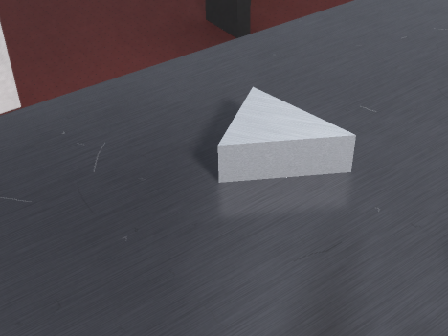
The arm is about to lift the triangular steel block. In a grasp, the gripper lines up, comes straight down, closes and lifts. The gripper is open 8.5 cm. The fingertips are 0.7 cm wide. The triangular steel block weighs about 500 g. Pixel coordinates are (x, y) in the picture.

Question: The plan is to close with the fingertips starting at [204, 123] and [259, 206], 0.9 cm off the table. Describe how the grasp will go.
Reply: It slips out of the fingers as they lift.
